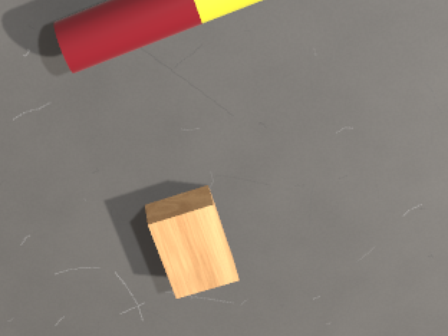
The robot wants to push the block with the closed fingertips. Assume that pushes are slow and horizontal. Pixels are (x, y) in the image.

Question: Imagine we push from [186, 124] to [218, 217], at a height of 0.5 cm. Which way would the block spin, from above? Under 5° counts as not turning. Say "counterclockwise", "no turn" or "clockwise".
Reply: clockwise
